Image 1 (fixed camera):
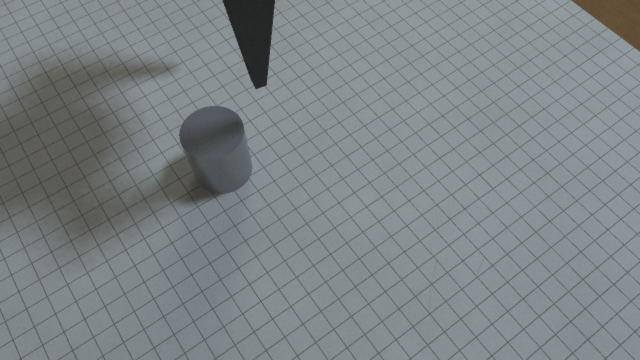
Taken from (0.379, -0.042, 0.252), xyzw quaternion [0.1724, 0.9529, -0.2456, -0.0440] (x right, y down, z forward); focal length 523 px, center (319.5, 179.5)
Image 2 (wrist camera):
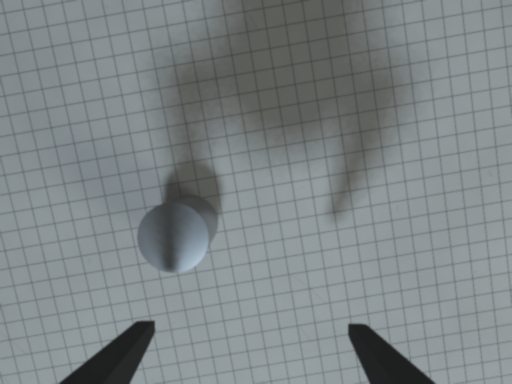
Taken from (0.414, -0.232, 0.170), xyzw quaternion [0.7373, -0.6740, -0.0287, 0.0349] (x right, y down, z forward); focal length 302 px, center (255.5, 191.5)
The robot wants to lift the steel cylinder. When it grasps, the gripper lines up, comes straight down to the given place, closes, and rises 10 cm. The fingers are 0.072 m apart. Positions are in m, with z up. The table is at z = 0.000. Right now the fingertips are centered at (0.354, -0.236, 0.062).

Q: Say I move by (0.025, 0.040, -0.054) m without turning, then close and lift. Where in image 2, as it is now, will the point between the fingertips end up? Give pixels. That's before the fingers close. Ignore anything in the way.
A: (183, 224)

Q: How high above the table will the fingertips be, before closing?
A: 0.008 m

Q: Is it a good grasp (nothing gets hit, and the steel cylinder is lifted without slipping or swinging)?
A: Yes
